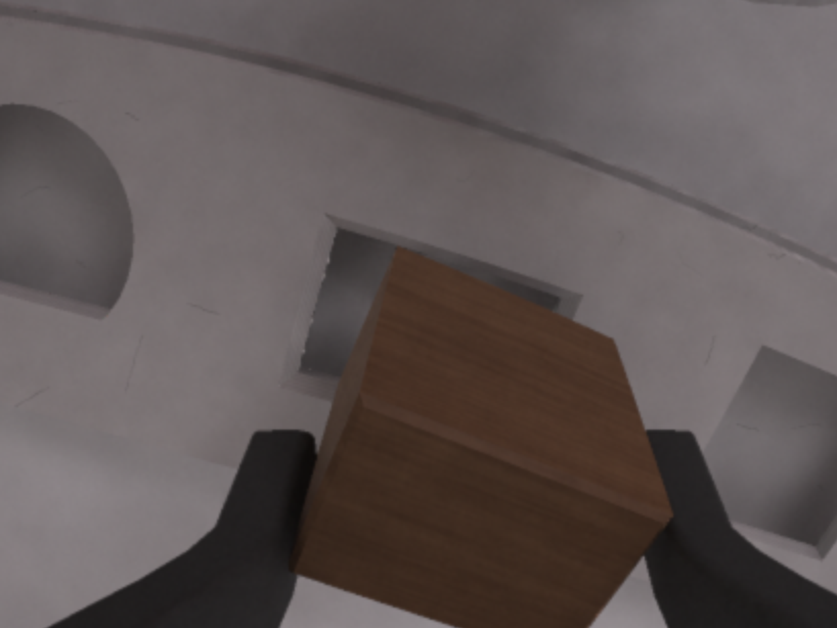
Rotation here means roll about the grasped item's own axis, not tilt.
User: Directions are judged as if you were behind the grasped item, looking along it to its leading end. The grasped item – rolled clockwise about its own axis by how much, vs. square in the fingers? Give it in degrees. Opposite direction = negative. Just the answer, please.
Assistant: +25
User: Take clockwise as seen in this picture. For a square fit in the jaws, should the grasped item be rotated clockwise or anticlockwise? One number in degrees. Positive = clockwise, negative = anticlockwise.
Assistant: -25
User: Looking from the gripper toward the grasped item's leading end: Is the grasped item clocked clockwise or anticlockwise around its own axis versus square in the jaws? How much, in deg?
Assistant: clockwise, 25°
